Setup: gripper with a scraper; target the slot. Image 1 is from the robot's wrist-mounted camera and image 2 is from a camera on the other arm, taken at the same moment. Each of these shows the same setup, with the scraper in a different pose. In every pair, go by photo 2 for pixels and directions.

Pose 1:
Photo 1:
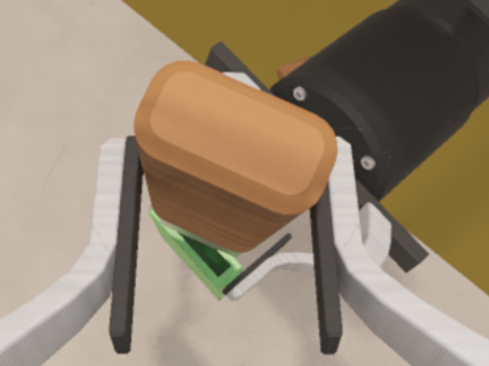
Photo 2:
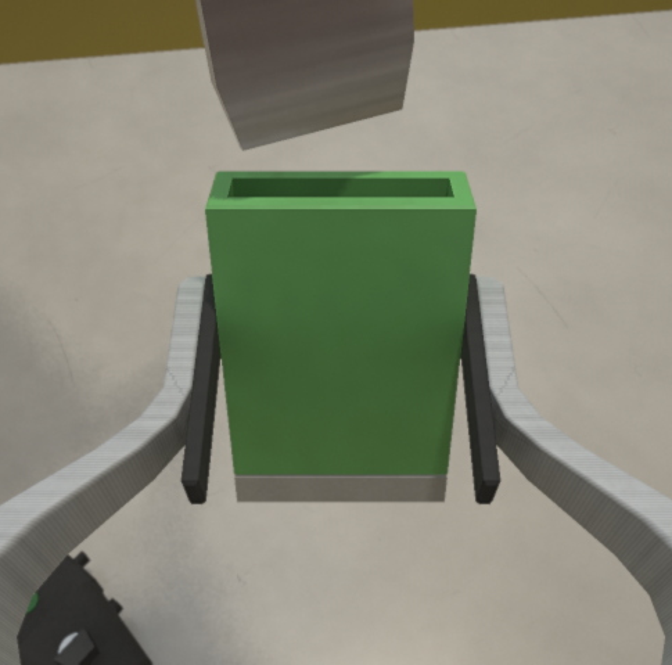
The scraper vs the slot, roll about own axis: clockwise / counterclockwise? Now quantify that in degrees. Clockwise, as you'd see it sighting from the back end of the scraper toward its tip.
counterclockwise, 24°
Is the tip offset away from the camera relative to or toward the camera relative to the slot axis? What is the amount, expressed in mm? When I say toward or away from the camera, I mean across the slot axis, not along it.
toward, 0.1 mm
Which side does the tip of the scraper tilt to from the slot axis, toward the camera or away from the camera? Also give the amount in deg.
0°

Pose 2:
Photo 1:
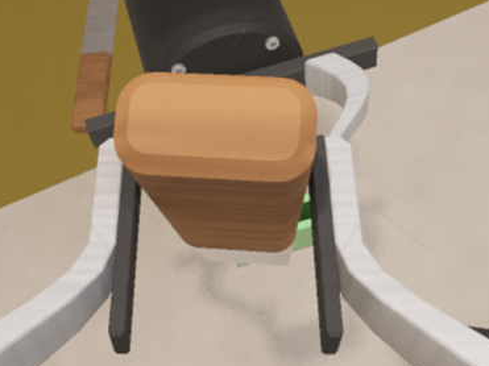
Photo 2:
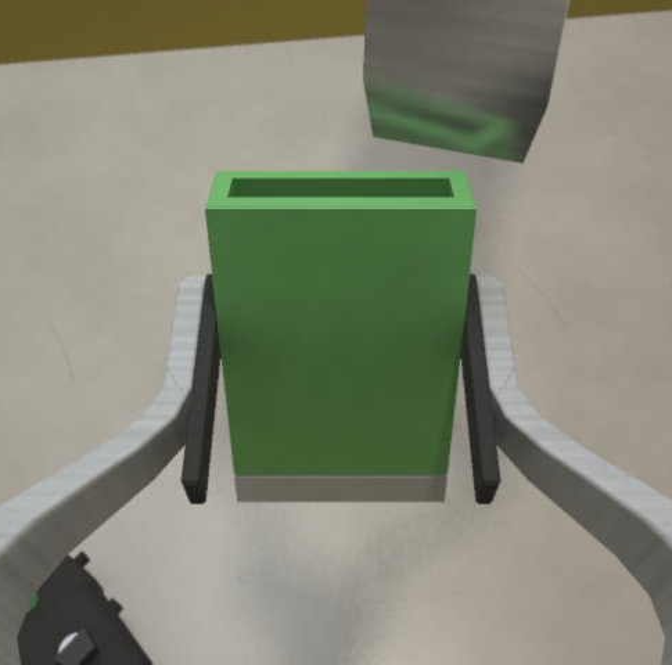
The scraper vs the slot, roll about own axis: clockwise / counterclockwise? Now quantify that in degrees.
clockwise, 20°
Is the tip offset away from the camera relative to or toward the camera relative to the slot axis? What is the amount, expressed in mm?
away, 11.0 mm
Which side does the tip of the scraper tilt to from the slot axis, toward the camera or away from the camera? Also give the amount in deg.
0°

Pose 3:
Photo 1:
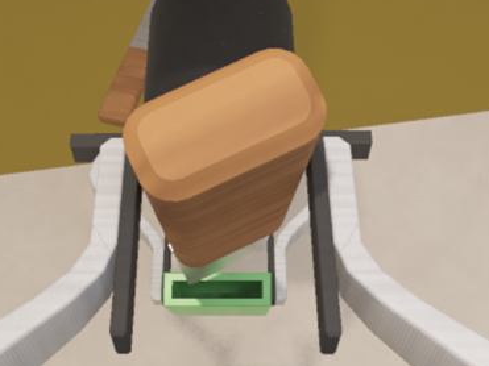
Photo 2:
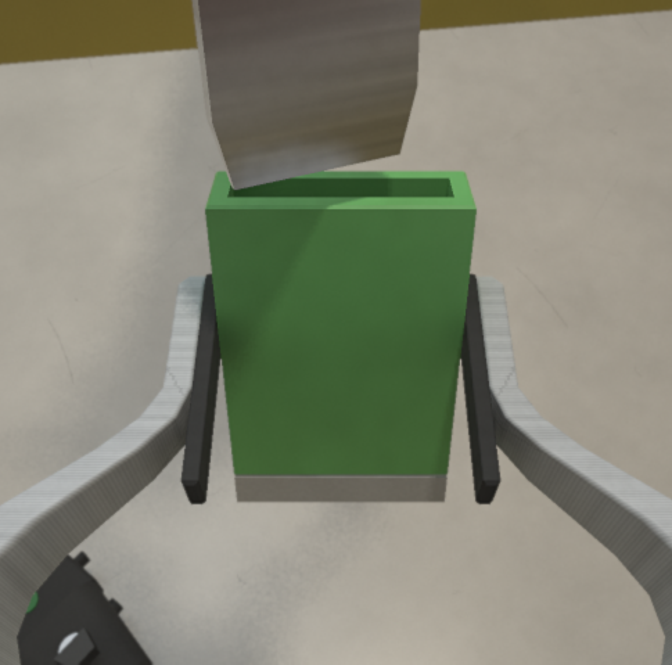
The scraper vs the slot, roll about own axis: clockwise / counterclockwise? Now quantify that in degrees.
counterclockwise, 25°
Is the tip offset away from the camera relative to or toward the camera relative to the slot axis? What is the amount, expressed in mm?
toward, 6.2 mm
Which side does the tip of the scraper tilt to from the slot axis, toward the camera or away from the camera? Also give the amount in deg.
0°

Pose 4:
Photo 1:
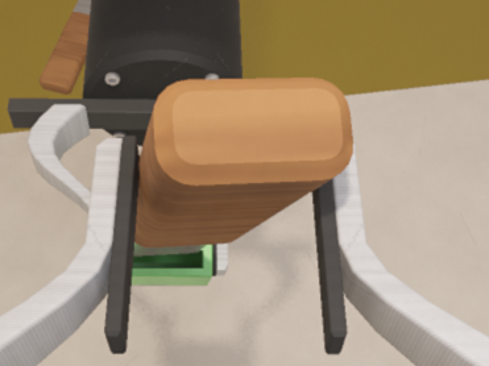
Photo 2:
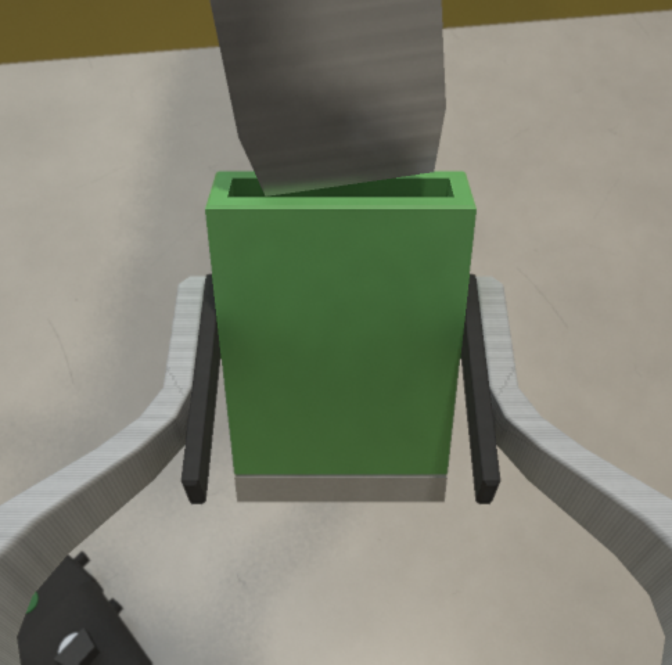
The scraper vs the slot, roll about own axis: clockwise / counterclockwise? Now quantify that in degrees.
counterclockwise, 4°
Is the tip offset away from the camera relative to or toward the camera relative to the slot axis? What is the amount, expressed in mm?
toward, 1.6 mm
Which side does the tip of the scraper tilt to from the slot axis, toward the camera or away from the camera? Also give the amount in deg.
0°

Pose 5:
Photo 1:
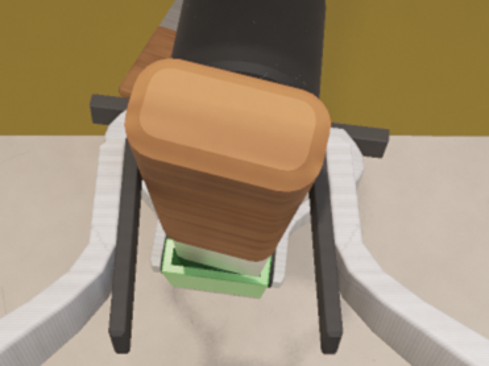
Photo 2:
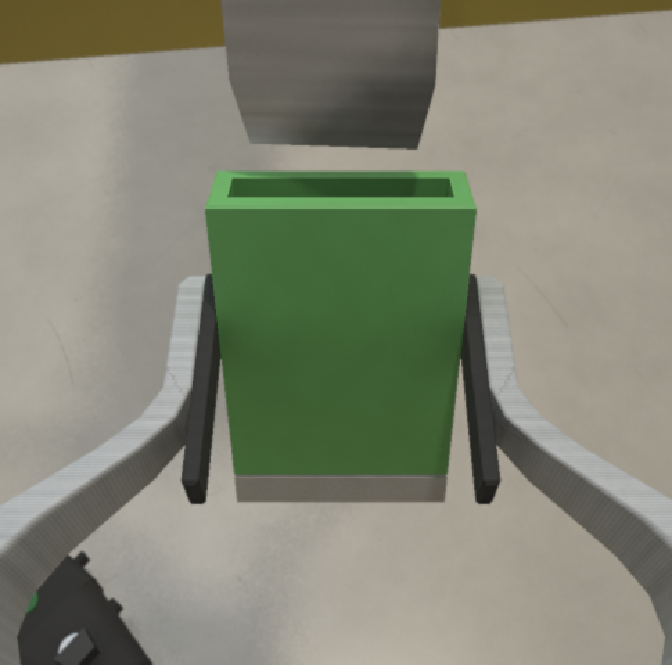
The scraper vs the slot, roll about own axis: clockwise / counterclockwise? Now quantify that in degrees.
clockwise, 7°
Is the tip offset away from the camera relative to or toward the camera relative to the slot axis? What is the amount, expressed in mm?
away, 1.7 mm
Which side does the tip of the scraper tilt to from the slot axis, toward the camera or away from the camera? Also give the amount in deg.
0°

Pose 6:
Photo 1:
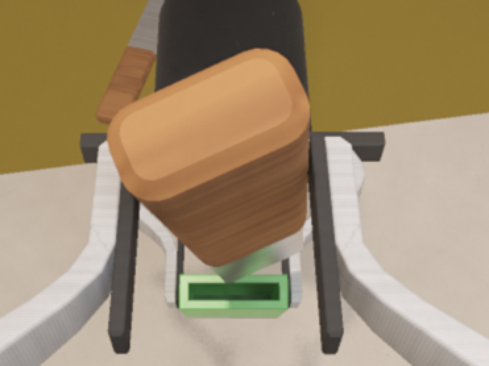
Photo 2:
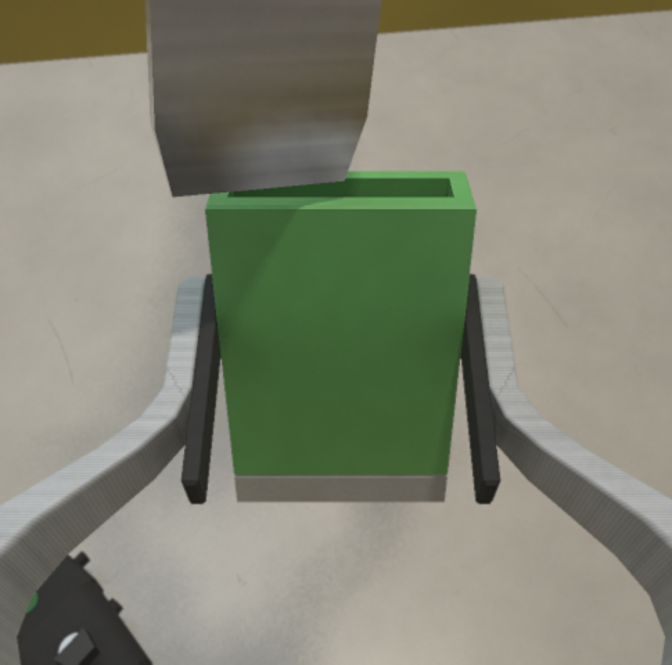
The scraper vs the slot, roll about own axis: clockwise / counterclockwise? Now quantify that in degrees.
counterclockwise, 23°
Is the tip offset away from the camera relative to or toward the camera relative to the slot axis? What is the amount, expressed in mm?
toward, 6.7 mm
